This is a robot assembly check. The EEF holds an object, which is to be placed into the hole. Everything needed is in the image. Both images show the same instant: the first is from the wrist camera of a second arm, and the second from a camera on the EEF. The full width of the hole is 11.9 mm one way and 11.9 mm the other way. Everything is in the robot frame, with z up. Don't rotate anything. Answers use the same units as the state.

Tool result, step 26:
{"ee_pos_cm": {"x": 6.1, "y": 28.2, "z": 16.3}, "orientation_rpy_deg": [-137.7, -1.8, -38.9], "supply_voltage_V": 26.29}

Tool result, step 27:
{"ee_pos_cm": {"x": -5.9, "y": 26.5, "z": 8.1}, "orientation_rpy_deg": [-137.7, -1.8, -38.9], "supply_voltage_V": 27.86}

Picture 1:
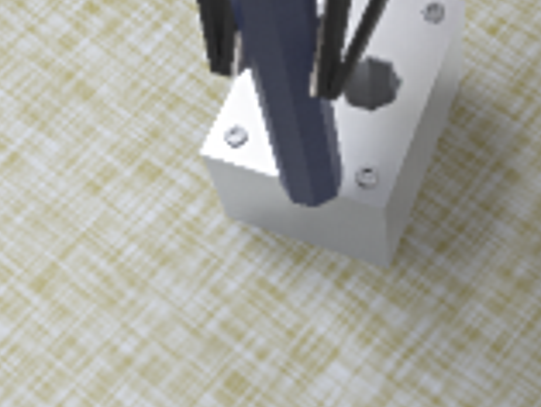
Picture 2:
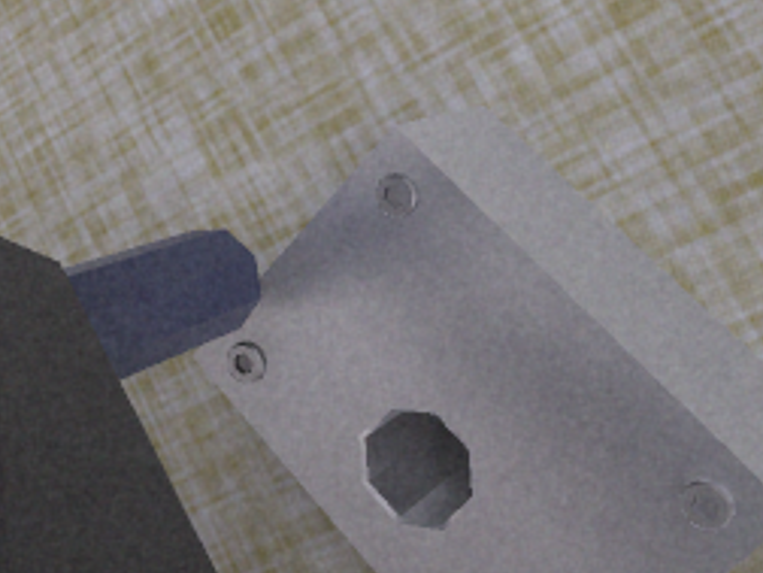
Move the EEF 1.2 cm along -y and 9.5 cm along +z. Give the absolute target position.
{"x": -5.9, "y": 25.3, "z": 17.6}
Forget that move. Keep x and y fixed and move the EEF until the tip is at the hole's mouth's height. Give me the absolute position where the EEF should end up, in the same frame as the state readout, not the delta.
{"x": -5.9, "y": 26.5, "z": 7.3}
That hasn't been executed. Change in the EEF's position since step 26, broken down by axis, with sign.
{"x": -12.0, "y": -1.7, "z": -8.2}
